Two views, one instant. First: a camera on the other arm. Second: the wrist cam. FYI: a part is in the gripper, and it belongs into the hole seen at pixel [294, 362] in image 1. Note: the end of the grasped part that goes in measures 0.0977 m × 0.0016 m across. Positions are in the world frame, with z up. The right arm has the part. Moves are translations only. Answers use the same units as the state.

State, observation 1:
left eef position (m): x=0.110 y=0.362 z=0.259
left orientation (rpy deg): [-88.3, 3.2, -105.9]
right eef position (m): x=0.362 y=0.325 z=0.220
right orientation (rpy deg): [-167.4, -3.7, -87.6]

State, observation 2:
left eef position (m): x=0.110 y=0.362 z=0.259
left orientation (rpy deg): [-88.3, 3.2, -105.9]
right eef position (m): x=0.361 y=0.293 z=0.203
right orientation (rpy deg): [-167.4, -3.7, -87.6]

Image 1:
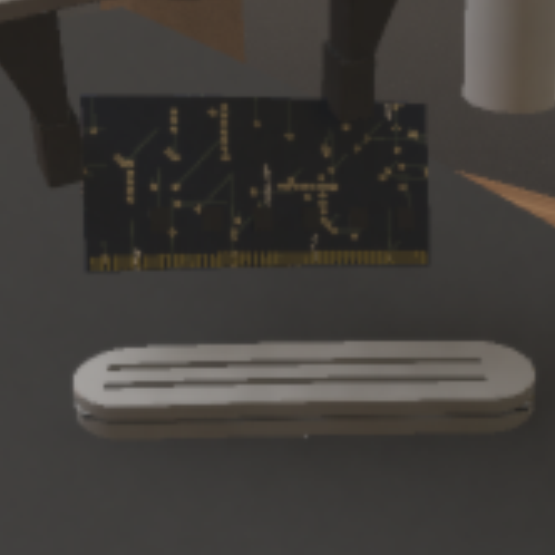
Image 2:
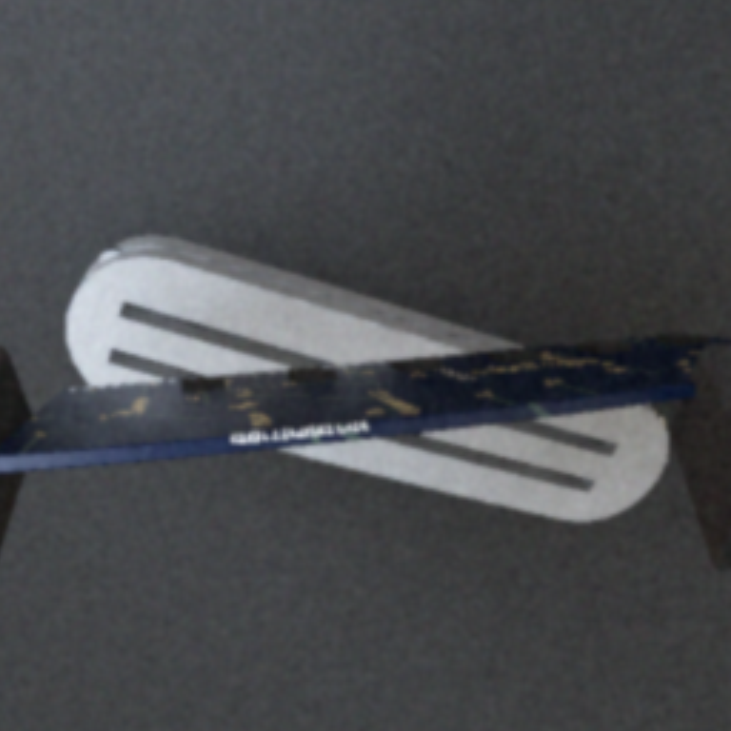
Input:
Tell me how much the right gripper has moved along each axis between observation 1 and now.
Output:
x=-0.001 y=-0.032 z=-0.017
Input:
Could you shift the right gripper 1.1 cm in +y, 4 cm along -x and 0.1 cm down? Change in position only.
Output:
x=-0.040 y=0.011 z=-0.001
